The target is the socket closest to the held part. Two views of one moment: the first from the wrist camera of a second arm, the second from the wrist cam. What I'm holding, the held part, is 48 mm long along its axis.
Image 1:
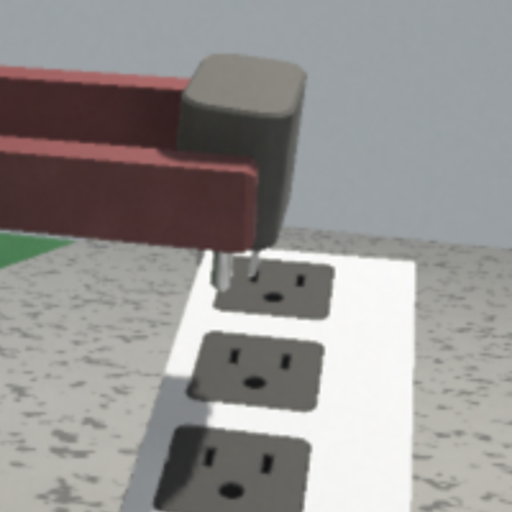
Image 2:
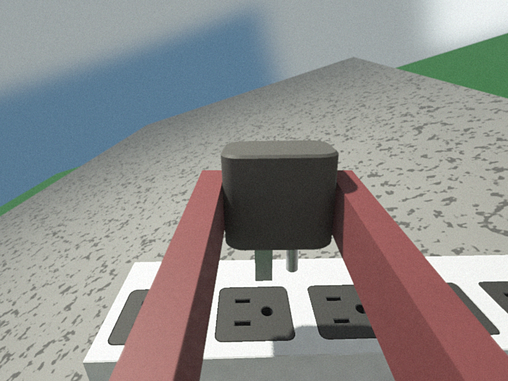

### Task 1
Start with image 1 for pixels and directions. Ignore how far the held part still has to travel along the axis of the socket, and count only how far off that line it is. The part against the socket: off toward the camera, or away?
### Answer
toward the camera
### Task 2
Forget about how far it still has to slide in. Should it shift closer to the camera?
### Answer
No
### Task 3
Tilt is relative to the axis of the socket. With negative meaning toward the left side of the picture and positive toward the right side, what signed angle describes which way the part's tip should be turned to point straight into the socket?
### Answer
+5°
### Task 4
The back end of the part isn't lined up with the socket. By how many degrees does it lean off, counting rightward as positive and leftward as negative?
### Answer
+5°
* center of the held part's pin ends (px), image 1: (223, 274)
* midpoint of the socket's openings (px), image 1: (257, 369)
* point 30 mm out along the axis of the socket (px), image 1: (261, 260)
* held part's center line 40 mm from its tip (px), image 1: (242, 114)
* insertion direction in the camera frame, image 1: [0.03, 0.92, 0.39]
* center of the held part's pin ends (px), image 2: (276, 269)
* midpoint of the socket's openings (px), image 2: (254, 311)
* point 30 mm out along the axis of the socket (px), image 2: (254, 257)
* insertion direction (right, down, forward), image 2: [0.00, 0.91, 0.42]
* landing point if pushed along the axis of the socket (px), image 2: (274, 325)
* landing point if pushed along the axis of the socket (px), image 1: (221, 384)
